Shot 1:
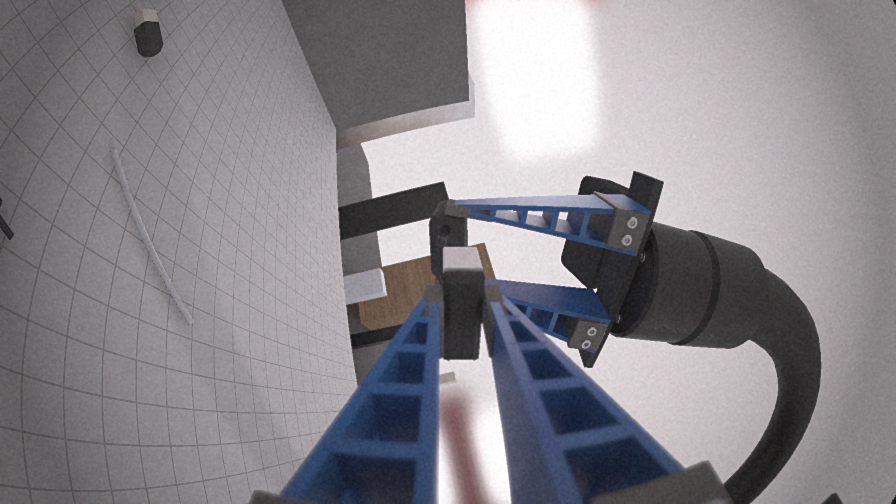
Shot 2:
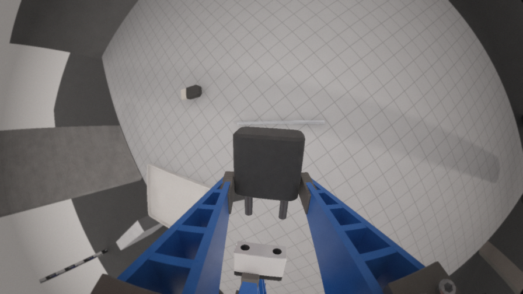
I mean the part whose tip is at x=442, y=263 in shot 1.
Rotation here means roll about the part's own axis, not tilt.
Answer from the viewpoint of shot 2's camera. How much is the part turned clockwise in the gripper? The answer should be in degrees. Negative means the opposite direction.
10.0

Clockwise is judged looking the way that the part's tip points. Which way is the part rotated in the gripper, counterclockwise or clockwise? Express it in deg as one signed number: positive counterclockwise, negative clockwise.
-10.0
